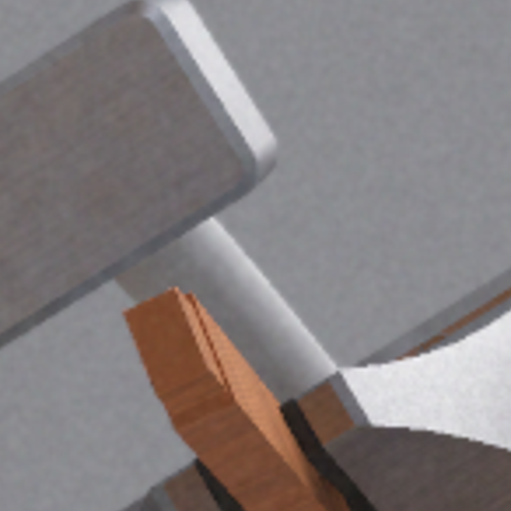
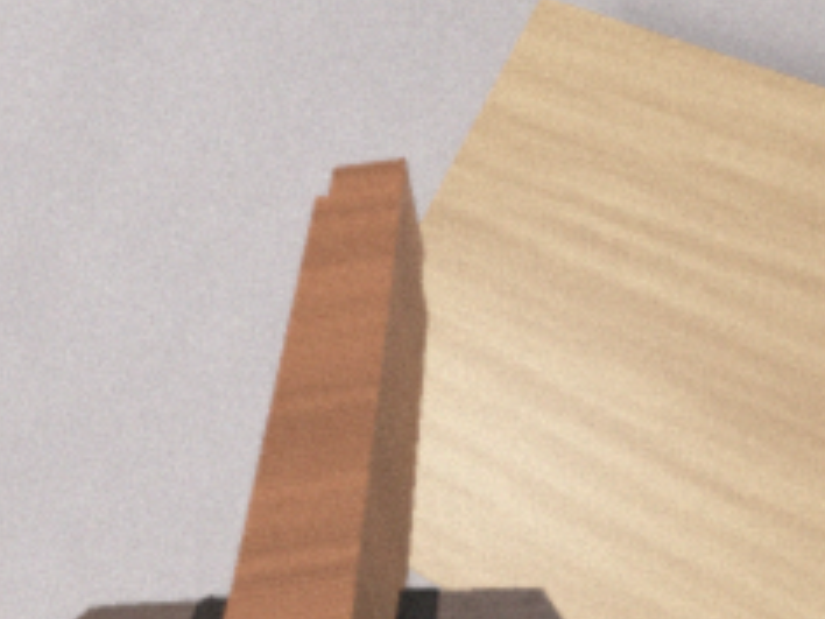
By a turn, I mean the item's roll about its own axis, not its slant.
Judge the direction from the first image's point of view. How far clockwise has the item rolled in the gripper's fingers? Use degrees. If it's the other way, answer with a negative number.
+7
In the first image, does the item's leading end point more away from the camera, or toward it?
toward
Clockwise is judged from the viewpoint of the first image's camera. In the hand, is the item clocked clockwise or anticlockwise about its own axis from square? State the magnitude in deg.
clockwise, 7°
